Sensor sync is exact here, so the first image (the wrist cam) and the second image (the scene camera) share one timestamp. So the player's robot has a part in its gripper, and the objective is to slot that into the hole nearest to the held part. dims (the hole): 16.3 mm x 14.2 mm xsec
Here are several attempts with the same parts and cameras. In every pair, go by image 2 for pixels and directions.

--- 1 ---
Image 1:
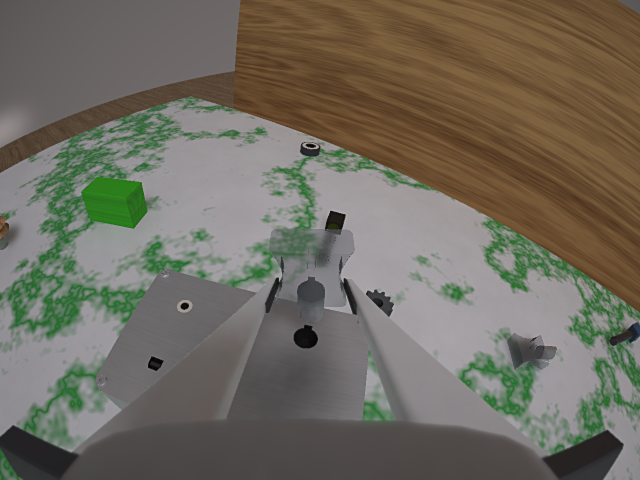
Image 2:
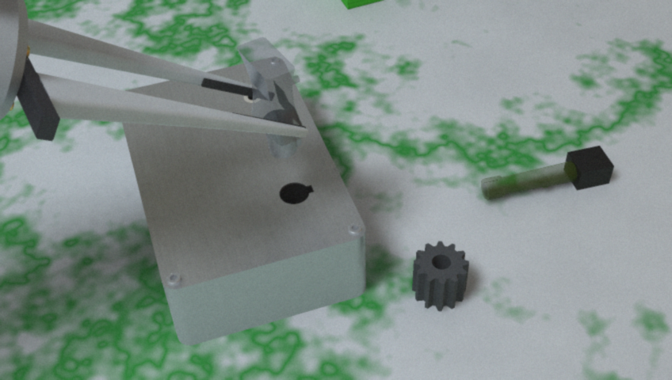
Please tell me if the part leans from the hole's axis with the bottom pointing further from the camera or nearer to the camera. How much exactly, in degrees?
5° nearer
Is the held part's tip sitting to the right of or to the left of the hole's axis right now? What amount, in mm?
3.0 mm left
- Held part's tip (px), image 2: [283, 150]
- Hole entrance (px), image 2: [294, 193]
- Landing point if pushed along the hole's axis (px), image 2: [288, 194]

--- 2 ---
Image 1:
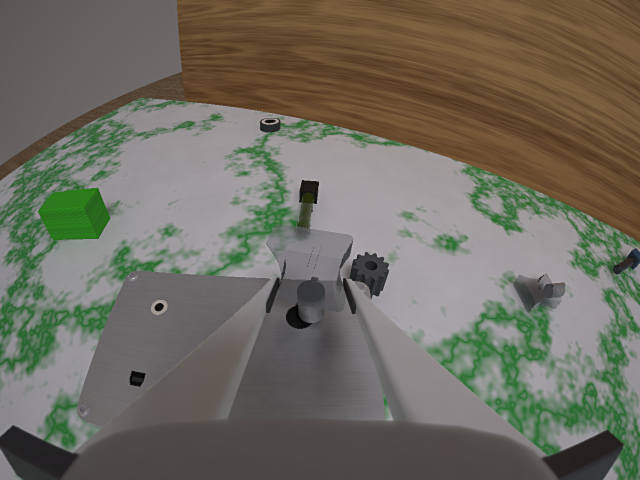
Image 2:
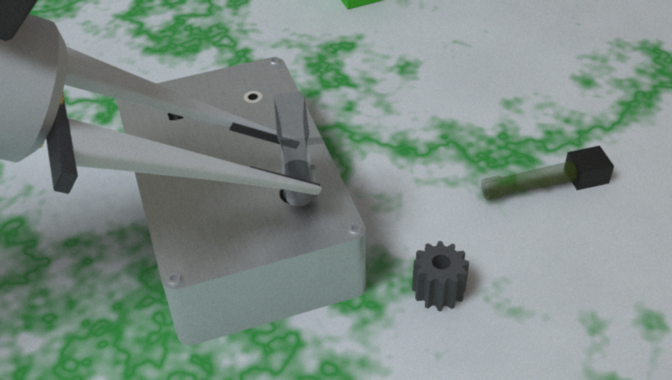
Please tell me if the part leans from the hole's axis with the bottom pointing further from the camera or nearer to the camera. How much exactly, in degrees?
3° nearer
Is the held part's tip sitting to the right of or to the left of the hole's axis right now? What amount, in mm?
2.5 mm right
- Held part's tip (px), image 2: [299, 197]
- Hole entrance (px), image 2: [294, 193]
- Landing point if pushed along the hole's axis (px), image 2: [299, 200]

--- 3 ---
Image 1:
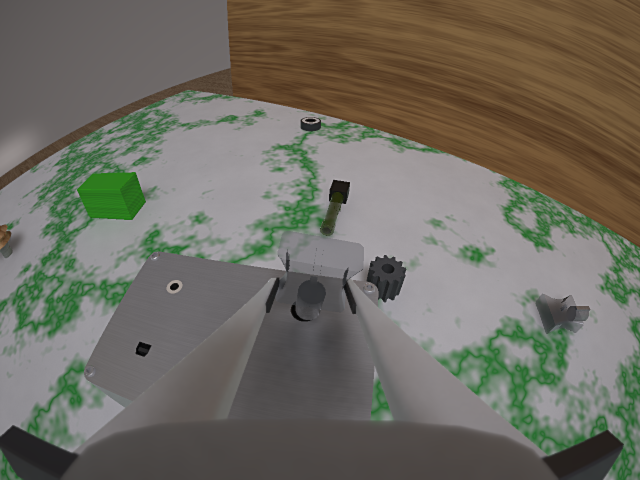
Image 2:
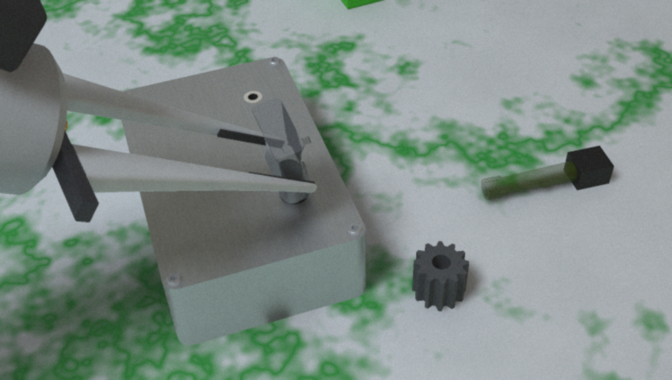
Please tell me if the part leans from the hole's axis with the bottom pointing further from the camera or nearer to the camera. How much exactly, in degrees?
9° further
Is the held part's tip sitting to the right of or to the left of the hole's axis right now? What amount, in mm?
0.6 mm left
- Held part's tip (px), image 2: [293, 192]
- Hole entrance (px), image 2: [294, 193]
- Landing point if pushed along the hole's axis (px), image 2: [293, 196]

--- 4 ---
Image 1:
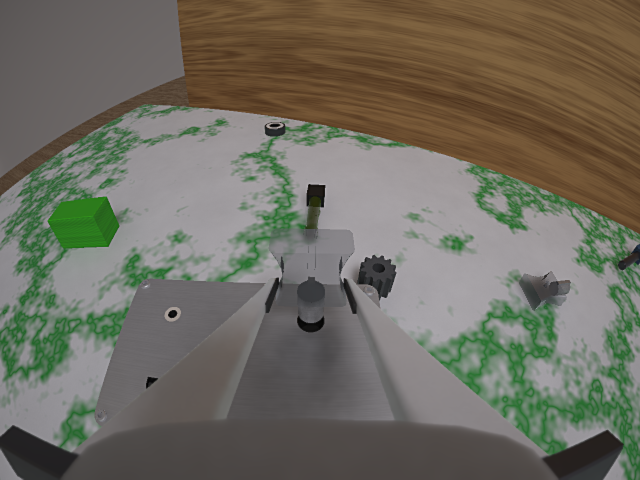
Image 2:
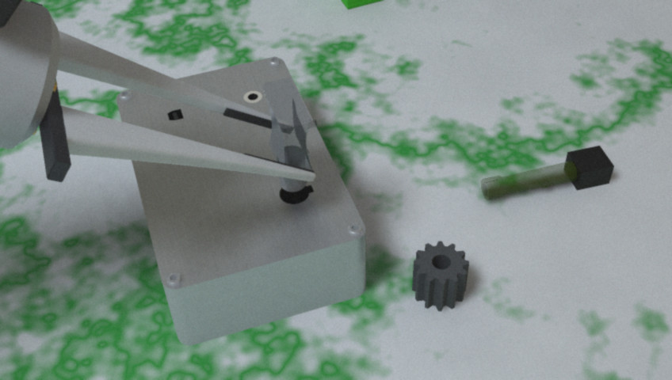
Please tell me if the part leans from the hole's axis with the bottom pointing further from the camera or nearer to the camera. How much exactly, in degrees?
0°
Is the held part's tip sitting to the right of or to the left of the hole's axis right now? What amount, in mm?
0.0 mm
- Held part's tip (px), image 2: [293, 182]
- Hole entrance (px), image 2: [294, 193]
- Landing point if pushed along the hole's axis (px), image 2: [294, 193]
